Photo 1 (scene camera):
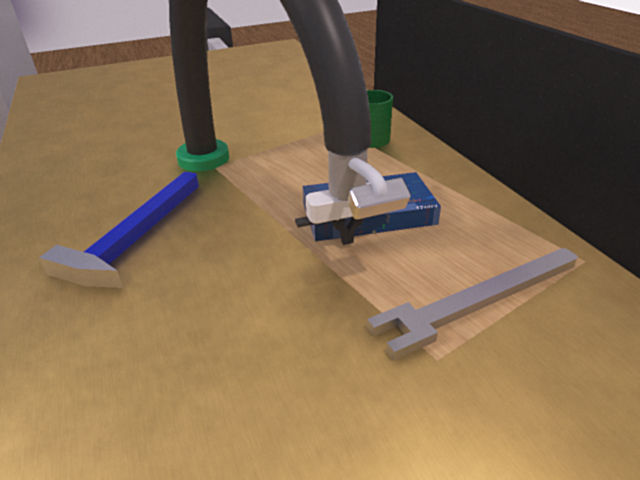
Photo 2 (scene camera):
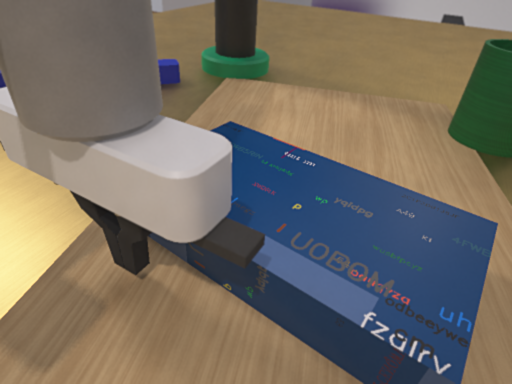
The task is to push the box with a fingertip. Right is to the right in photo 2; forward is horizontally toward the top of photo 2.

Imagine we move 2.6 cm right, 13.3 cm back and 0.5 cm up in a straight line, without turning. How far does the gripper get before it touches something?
All the way
